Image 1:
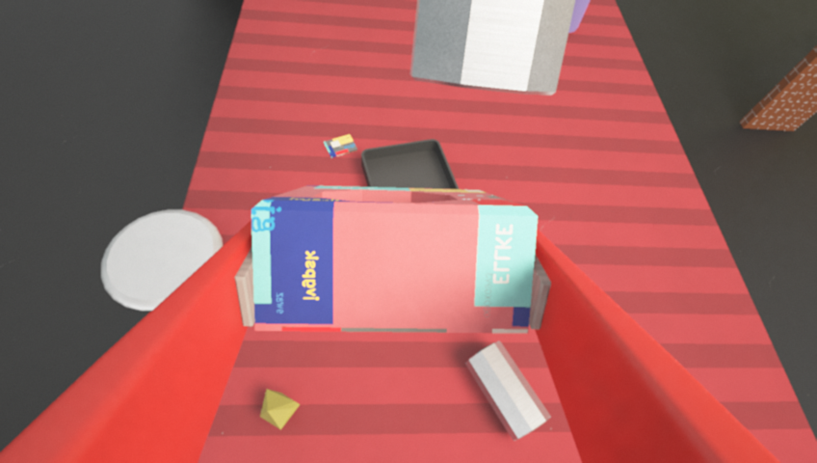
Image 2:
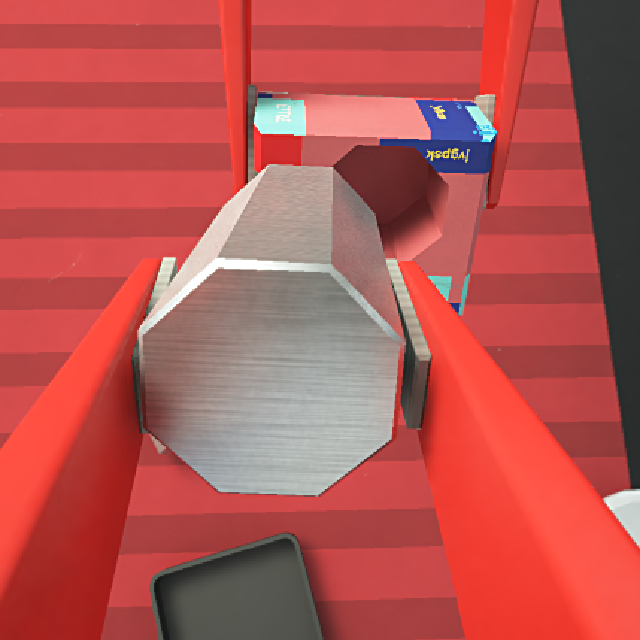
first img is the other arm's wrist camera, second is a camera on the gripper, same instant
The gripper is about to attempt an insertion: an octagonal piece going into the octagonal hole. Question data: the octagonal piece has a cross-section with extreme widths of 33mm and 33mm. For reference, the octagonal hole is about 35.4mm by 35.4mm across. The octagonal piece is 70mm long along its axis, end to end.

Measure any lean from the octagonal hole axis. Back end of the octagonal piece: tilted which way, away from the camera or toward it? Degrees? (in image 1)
Toward the camera, 12°
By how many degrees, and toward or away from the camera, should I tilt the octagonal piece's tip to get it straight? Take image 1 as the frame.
12 degrees, toward the camera.
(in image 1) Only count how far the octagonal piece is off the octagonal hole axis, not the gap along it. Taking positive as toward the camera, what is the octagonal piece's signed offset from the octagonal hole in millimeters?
+3.4 mm
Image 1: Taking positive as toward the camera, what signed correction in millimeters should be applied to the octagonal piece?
-3.4 mm
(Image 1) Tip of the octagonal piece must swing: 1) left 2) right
2
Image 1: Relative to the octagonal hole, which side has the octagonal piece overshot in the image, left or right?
Right
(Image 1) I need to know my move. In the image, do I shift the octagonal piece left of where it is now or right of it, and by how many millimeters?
Left of it, 22.0 mm
